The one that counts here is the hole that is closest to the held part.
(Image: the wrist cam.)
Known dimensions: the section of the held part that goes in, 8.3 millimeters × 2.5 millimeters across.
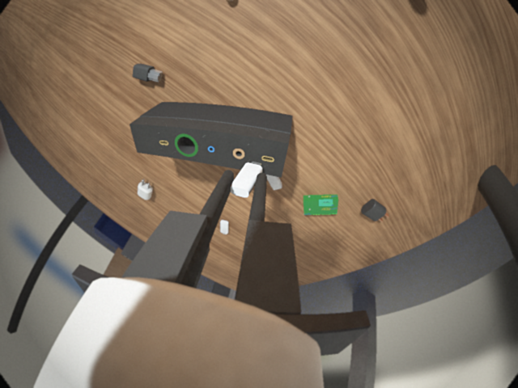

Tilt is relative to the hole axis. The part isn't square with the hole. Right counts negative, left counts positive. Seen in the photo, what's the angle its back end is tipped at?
7°
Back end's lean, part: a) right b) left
b
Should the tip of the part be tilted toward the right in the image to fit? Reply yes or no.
no
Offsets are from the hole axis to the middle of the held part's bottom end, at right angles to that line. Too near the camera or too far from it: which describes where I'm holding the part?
Too far from it.
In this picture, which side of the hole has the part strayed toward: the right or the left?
It has strayed toward the left.
